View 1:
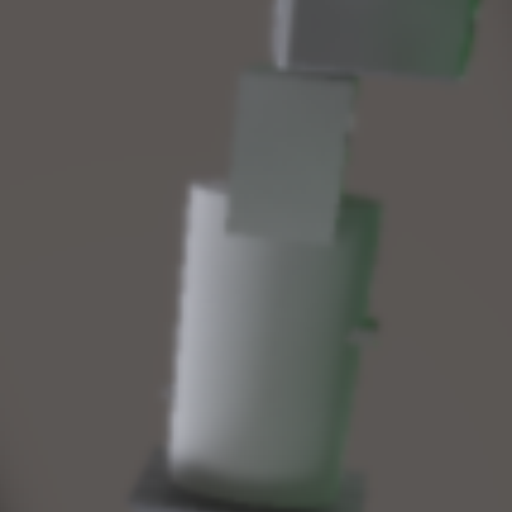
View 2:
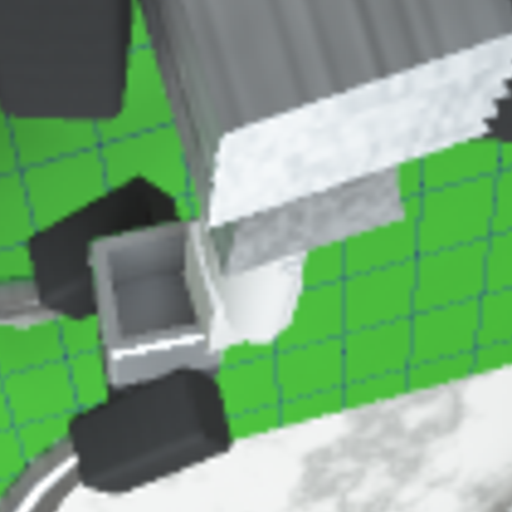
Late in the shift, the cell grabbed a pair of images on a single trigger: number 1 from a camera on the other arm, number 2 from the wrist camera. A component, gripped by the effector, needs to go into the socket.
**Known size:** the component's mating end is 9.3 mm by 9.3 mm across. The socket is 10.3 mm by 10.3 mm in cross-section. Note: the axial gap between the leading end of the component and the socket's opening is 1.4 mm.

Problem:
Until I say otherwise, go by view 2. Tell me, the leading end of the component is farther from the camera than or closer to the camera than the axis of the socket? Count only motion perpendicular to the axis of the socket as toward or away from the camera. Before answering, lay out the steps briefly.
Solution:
View 2: tip at (235, 301), socket at (158, 285)
View 1: tip at (301, 71), socket at (362, 67)
Let g be the gap along the axis, d the offset away from view 2's camera, and s the offset to the right in view 2
s ≈ 8.9 mm
In view 2 it looks -1.8 mm out along the axis: 0.37 g + 0.93 d - 0.08 s = -1.8
In view 1 it looks 0.8 mm out along the axis: 1.0 g - 0.03 d - 0.07 s = 0.8
Solving: g = 1.4 mm, d = -1.7 mm
Final answer: closer
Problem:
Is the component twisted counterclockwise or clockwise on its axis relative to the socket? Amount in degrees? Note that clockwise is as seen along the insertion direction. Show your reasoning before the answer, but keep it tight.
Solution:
Across its tip, its midline runs from (197, 314) to (273, 289)
Matched to the socket, that would run from (196, 310) to (275, 293)
So it's rolled about 7° counterclockwise
Final answer: counterclockwise, 7°
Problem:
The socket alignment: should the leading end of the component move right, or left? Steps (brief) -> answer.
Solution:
Tip at (235, 301), socket at (158, 285)
Gap along the axis ≈ 1.4 mm
Pushed straight in, it lands at (234, 306)
Its miss has a component of 78.6 px right
Scale that way ≈ 8.87 px/mm
Offset = 78.6 / 8.87 = 8.9 mm
Final answer: left
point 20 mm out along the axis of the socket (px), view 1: (326, 318)
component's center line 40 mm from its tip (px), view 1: (250, 499)
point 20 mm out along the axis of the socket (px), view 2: (160, 203)
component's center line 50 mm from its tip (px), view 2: (290, 27)
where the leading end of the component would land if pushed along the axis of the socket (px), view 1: (303, 54)
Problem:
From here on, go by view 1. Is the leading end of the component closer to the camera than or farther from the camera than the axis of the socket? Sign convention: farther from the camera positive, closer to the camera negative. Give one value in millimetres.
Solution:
7.7
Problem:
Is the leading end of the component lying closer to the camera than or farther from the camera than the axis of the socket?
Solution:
farther
